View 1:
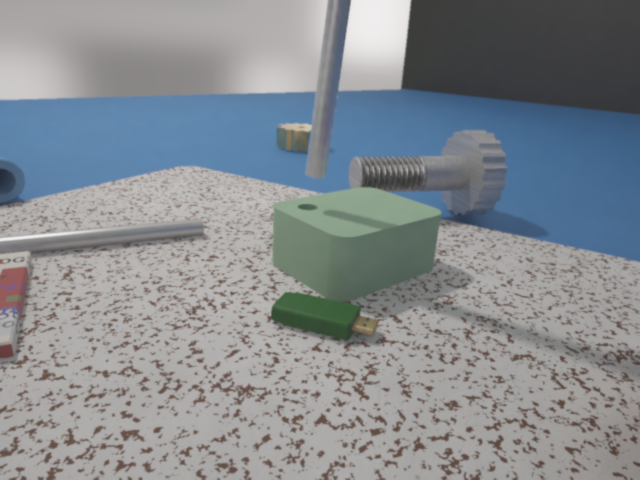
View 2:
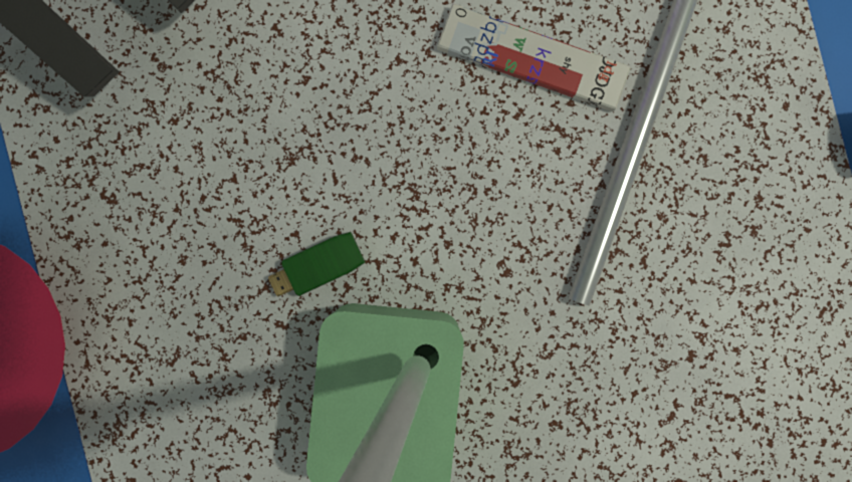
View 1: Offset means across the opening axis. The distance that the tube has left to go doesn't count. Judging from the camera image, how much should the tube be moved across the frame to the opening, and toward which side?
2.5 mm toward the left
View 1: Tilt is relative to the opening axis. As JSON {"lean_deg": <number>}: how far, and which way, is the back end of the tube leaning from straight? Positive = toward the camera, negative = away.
{"lean_deg": 3}
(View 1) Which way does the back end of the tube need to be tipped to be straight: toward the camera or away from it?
The back end needs to be tipped away from the camera.
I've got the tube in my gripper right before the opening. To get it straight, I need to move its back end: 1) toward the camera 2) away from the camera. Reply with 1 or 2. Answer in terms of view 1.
2
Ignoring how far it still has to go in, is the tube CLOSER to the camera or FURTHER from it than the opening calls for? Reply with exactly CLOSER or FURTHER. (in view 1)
CLOSER
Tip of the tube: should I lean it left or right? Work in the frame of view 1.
Right.
